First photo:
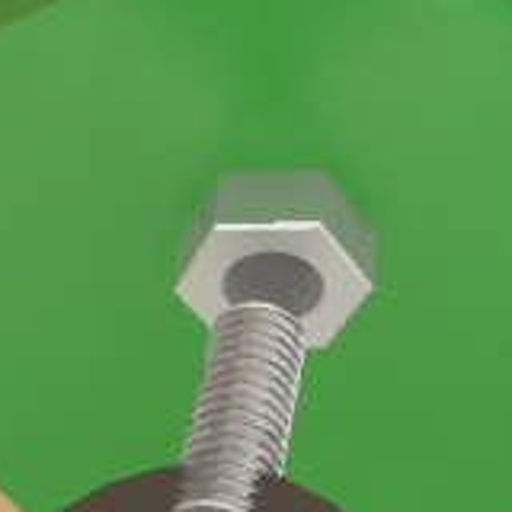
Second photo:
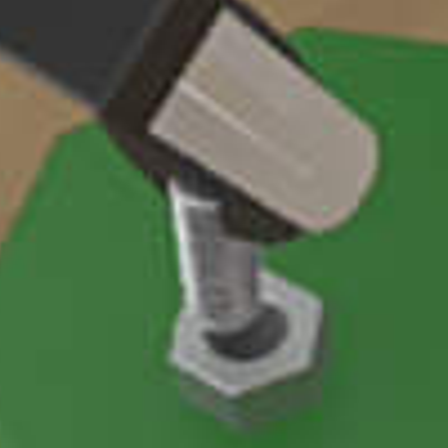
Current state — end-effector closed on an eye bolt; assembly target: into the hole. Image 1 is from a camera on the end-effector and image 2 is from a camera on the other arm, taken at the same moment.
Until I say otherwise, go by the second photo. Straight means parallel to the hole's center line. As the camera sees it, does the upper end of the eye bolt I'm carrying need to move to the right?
No
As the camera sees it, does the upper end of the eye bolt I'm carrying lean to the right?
Yes
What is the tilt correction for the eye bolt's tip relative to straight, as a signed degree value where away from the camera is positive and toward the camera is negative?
-5°
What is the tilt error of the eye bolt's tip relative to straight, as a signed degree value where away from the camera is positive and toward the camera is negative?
+5°
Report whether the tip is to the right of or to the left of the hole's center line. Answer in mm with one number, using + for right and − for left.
-2
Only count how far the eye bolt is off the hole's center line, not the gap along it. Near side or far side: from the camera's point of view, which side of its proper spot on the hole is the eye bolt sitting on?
Near side
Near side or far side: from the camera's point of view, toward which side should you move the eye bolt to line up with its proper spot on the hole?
Far side
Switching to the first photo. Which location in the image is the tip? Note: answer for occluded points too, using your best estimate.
(259, 332)
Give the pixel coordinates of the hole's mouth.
(272, 291)
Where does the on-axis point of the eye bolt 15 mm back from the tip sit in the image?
(234, 448)
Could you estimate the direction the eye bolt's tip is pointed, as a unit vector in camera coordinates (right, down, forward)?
[0.19, -0.81, 0.55]
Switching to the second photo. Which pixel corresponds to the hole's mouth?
(246, 327)
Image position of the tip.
(224, 301)
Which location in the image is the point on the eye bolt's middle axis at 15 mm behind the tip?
(217, 227)
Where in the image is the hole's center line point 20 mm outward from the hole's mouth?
(223, 223)
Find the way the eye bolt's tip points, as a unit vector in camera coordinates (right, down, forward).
[-0.05, 0.59, 0.81]
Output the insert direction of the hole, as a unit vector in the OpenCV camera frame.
[0.03, 0.64, 0.77]
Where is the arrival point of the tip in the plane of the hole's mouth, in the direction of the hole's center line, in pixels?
(234, 345)
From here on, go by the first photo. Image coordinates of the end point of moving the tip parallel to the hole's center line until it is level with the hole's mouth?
(264, 270)
